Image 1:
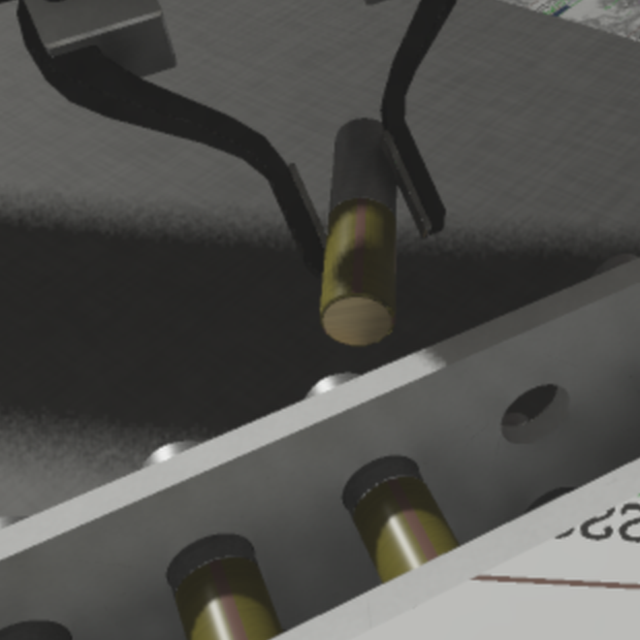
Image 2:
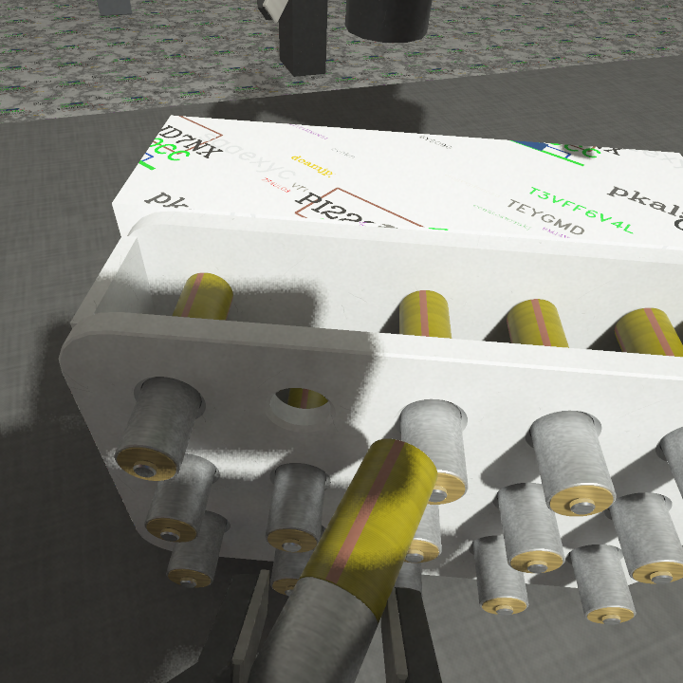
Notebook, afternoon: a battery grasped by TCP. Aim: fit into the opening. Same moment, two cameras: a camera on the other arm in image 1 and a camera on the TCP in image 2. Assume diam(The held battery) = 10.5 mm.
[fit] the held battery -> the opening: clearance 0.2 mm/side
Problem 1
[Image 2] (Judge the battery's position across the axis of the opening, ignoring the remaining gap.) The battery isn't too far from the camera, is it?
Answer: No, it isn't.
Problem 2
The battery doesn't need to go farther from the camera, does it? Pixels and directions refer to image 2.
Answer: Yes, it does.
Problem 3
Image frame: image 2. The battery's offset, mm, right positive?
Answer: 17.0 mm
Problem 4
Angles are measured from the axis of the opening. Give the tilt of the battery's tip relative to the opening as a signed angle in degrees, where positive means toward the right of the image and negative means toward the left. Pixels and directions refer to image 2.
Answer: +22°
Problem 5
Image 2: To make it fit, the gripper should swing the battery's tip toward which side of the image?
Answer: Left
